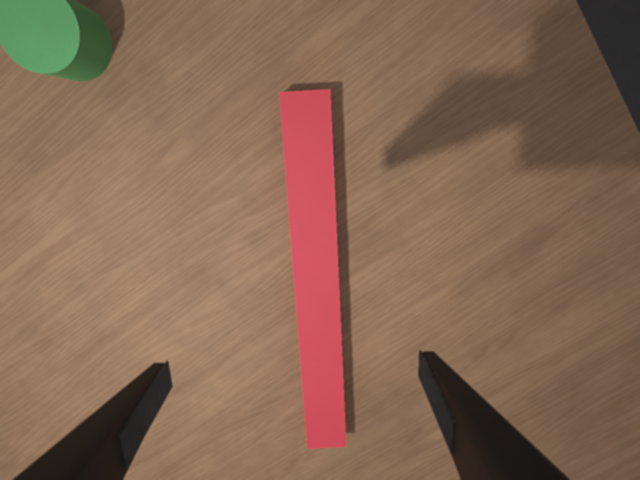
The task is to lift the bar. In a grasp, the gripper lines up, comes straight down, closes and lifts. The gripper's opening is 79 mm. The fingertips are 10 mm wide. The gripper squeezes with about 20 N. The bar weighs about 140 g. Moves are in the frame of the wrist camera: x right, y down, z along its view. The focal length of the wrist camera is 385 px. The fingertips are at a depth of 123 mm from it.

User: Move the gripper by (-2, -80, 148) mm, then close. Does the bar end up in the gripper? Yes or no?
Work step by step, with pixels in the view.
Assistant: Open fingertips: (249, 186) and (361, 181)
Their height above the table: 7 mm
Way in: clear.
The fingers overlap it by 10 mm from their tips.
Width at the pads: 32 mm
Once gripped, the pads press on it head-on.
Weight: about 140 g
Center of mass: (317, 288), 79 mm horizontally from the middle of where it's gripped
The pads can hold that.
Answer: Yes

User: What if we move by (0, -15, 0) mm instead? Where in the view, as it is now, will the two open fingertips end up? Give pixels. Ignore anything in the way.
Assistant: (170, 326) and (418, 315)

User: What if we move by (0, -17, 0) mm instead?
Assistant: (170, 321) and (418, 310)
